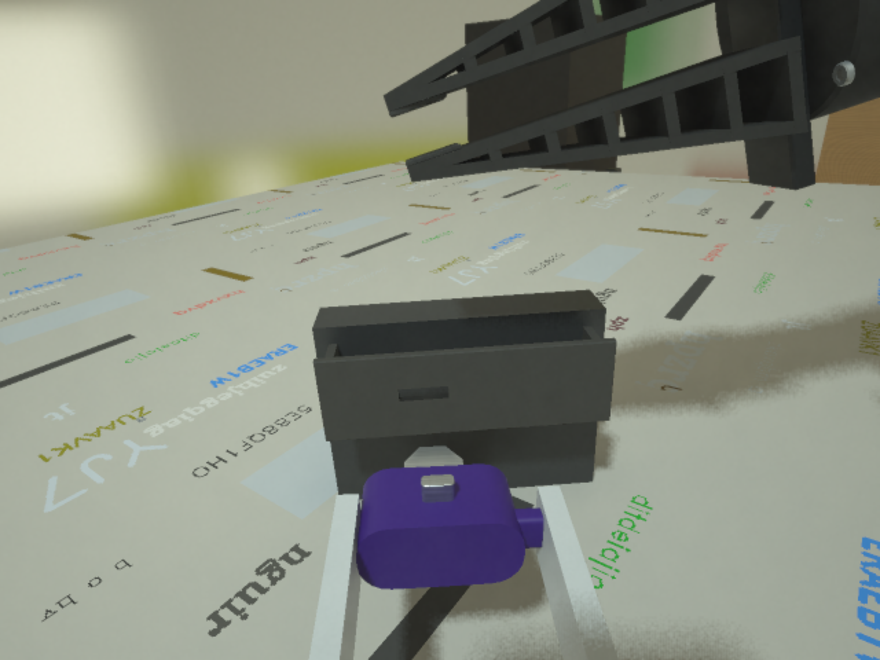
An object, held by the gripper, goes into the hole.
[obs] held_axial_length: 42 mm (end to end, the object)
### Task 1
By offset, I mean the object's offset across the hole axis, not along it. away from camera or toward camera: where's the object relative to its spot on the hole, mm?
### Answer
away from camera, 4.1 mm

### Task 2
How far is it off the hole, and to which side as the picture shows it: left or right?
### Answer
1.5 mm to the right

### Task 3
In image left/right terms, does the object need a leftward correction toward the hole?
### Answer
Yes

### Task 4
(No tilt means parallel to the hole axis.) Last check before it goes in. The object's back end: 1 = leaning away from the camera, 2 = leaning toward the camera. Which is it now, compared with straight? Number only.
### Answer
2

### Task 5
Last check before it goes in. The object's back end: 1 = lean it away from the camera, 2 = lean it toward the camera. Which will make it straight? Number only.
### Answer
1

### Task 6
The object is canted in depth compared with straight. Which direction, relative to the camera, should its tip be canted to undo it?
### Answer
Toward the camera
